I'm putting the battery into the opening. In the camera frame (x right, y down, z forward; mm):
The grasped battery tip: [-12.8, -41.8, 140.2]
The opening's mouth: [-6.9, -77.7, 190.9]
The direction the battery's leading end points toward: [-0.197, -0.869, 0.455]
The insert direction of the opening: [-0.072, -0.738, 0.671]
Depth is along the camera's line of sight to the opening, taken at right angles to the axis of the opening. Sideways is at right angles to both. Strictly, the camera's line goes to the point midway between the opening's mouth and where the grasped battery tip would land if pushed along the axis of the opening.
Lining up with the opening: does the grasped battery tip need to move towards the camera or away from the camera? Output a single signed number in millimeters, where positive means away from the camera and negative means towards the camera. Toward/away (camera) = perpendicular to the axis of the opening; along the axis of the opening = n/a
+13.6
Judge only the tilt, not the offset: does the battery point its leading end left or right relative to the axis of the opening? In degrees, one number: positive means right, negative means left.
-7
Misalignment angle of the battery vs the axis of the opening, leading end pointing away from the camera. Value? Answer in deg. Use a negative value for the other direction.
-15
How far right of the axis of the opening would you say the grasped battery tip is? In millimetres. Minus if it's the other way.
-10.0
